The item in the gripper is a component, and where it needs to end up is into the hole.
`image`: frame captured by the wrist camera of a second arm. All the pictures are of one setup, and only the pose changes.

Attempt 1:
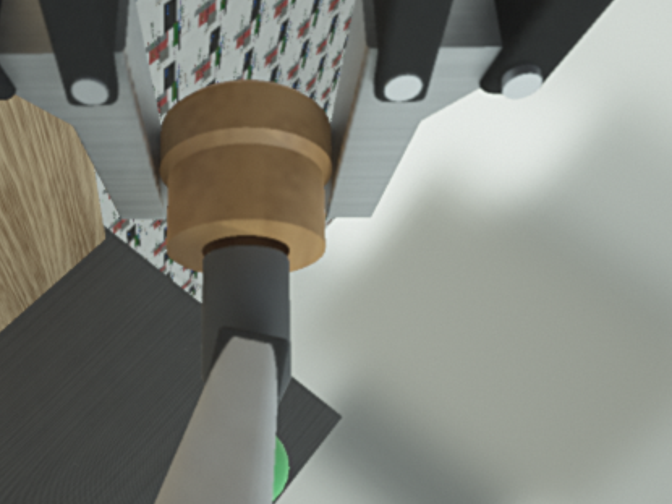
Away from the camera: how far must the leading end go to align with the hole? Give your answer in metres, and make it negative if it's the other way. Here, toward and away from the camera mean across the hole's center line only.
0.0000
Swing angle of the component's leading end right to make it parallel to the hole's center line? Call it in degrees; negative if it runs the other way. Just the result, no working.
0.0
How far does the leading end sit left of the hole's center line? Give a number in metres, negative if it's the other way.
0.0000
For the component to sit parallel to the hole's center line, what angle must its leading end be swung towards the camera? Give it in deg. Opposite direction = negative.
0.0
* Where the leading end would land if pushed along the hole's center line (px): (245,252)

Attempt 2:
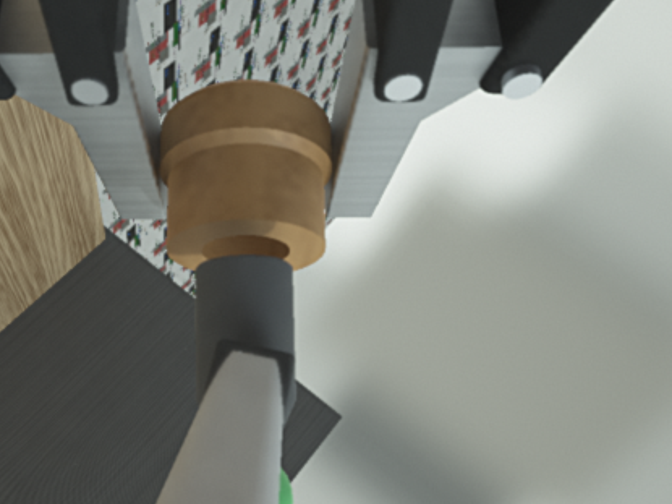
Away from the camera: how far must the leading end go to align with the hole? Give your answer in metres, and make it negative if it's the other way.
0.0104
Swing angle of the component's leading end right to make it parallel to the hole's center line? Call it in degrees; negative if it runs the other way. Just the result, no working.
0.7
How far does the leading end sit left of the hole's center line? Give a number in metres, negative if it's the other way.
0.0003
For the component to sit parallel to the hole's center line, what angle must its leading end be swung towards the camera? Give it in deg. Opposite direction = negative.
-5.3
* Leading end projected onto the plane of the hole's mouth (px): (243,228)

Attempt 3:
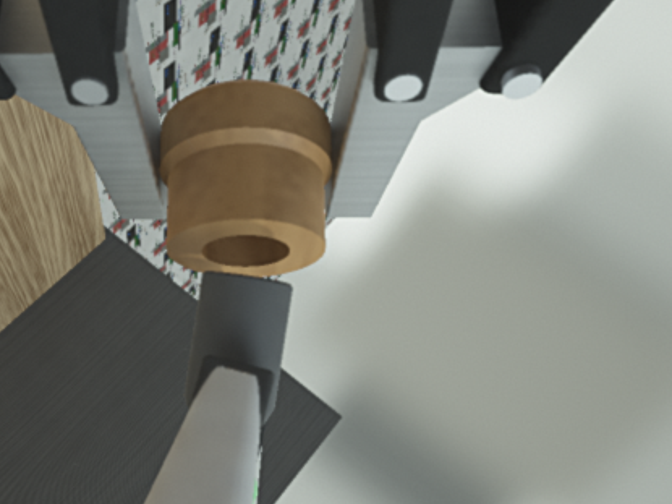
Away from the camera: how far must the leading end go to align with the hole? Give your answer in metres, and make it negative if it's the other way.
0.0050
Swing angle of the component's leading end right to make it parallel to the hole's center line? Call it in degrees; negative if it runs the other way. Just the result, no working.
-8.8
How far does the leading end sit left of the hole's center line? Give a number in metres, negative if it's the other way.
-0.0003
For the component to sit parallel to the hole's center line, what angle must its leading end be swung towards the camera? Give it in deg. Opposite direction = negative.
-15.0
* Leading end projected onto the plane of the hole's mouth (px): (247,241)

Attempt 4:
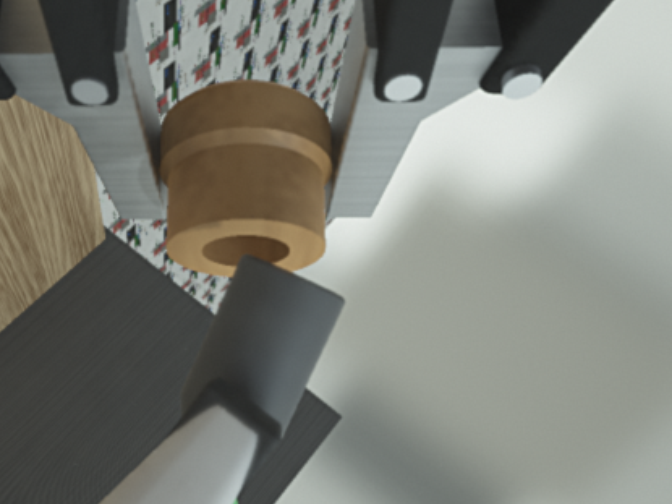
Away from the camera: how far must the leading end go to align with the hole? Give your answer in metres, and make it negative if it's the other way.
0.0222
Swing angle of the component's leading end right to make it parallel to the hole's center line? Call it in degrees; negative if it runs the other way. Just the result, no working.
-25.2
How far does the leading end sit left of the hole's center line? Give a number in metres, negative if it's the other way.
-0.0072
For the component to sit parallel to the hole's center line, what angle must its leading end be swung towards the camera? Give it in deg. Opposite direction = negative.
-17.5
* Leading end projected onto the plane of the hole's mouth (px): (292,192)

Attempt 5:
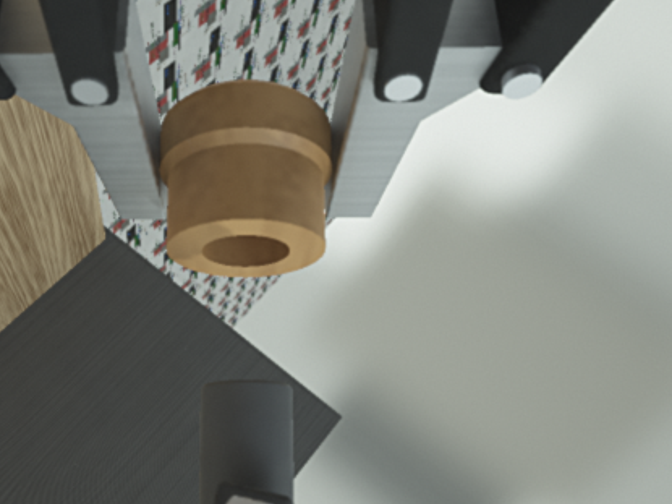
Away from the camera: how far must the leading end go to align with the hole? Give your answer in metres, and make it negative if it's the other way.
0.0000
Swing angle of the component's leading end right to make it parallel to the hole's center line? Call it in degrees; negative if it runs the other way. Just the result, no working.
0.0
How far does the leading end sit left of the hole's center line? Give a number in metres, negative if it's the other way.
0.0000
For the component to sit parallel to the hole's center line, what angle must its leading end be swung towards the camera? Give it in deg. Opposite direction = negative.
0.0
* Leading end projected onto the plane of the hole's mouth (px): (245,252)

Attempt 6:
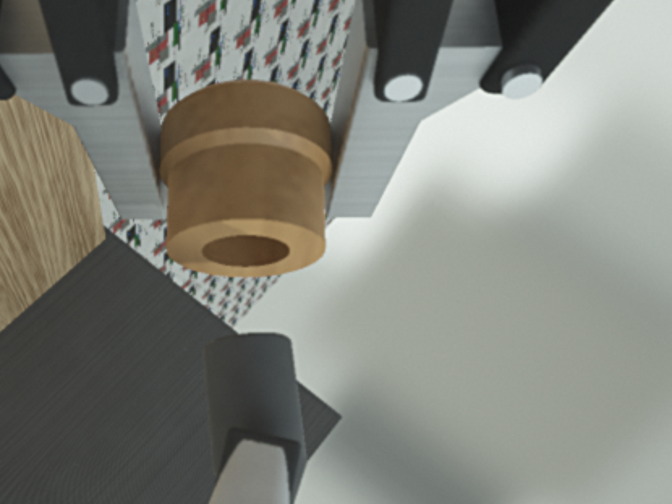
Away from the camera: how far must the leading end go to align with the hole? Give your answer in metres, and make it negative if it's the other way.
0.0000
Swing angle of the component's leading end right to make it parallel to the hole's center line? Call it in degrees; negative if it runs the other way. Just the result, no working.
5.9
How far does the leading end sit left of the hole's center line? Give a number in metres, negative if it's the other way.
-0.0001
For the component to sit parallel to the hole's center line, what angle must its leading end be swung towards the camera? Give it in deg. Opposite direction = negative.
1.8
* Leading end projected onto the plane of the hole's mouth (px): (246,252)

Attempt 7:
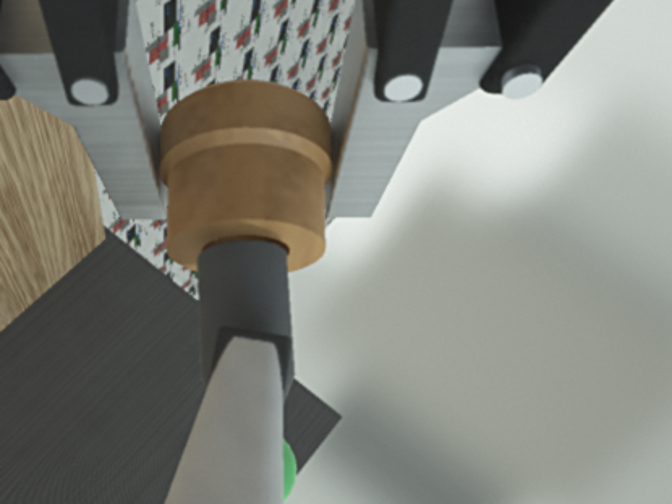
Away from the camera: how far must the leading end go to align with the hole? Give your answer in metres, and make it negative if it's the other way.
0.0037
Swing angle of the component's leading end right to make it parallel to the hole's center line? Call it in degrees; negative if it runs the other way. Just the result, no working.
2.7
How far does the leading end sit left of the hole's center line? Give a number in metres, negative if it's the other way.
0.0007
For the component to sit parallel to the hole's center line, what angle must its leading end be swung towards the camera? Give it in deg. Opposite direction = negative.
-0.5
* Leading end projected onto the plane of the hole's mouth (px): (241,244)

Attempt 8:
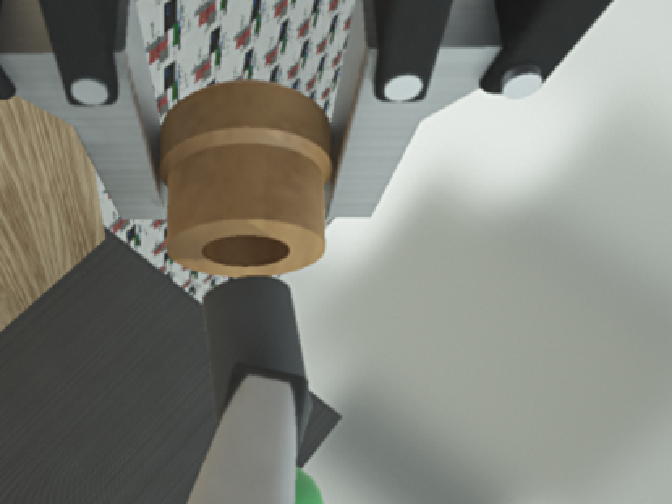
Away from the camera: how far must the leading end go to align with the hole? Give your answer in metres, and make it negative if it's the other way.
0.0017
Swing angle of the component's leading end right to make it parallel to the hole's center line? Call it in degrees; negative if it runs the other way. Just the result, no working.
7.4
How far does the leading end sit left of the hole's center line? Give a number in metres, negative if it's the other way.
-0.0001
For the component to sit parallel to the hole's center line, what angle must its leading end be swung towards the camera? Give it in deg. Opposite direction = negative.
9.3
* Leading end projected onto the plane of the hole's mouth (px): (246,248)
